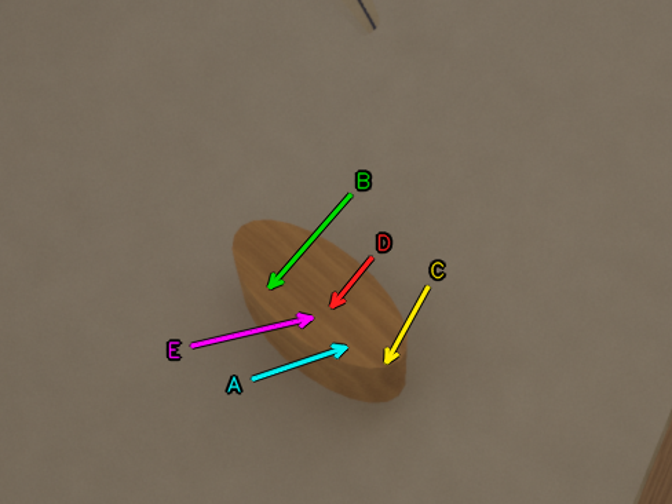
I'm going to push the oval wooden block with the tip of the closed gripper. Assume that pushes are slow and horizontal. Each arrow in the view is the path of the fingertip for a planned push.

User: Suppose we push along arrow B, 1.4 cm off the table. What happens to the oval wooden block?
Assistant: It slides, and turns counterclockwise by about 25° (seen from above).
